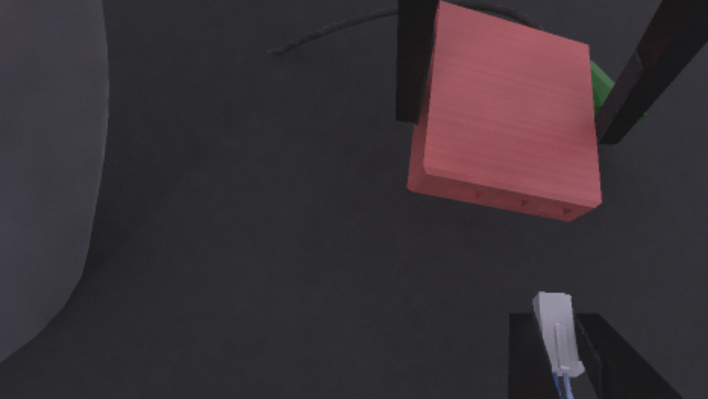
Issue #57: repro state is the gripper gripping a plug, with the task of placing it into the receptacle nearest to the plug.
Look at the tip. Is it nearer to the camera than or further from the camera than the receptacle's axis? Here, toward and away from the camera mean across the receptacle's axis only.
Further
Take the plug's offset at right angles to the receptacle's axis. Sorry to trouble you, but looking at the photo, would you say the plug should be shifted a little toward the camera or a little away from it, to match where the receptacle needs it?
toward
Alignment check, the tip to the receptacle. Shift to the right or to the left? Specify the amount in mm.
Right, 1 mm
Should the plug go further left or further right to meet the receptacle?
right
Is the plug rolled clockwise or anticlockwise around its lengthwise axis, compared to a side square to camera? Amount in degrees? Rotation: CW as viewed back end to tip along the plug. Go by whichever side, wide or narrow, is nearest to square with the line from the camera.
Clockwise, 20 degrees
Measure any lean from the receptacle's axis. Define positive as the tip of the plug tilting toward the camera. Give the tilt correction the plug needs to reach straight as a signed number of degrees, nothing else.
9
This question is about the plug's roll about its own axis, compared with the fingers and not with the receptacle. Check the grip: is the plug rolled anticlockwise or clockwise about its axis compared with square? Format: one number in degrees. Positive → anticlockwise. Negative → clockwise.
-12
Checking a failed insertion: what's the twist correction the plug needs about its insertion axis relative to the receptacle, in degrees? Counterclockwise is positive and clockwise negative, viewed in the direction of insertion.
-11°
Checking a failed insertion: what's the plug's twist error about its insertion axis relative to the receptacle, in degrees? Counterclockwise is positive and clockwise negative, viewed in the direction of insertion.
11°
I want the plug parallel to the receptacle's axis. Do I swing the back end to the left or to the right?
Left
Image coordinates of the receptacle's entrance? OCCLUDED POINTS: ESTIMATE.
[553, 210]
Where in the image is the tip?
[551, 296]
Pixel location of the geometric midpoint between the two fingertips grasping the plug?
[552, 325]
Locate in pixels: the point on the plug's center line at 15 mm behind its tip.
[558, 363]
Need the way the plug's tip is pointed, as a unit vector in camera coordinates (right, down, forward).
[0.01, -0.78, 0.62]
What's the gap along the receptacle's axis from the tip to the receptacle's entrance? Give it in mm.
21 mm
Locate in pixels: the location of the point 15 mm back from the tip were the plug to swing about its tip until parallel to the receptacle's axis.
[553, 365]
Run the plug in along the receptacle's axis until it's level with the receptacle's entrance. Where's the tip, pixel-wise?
[548, 213]
